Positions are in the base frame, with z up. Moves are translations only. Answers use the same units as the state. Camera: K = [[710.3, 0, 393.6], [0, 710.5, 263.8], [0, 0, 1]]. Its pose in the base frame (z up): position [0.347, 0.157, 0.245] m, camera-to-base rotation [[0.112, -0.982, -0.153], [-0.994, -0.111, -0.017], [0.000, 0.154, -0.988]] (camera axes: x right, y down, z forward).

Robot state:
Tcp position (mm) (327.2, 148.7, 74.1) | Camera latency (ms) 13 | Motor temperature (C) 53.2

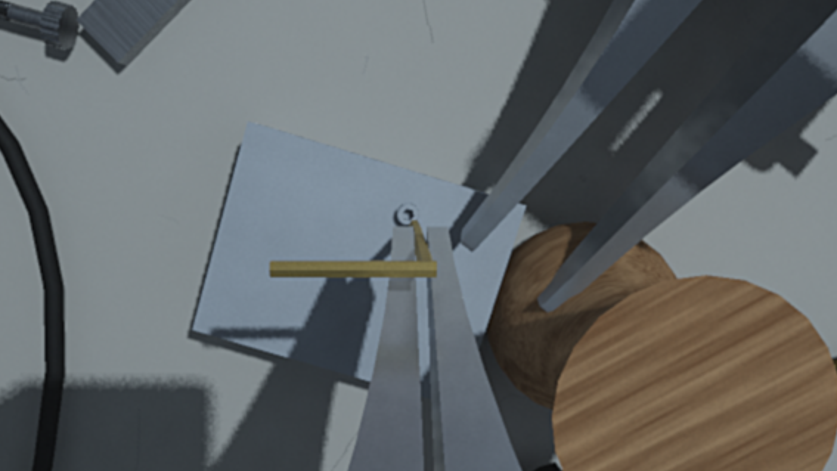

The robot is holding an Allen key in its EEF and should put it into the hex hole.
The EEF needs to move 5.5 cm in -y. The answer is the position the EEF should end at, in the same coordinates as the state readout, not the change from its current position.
(327.2, 93.7, 74.1)
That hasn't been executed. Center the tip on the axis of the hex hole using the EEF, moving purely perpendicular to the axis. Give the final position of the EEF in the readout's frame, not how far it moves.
(329.7, 150.8, 74.1)
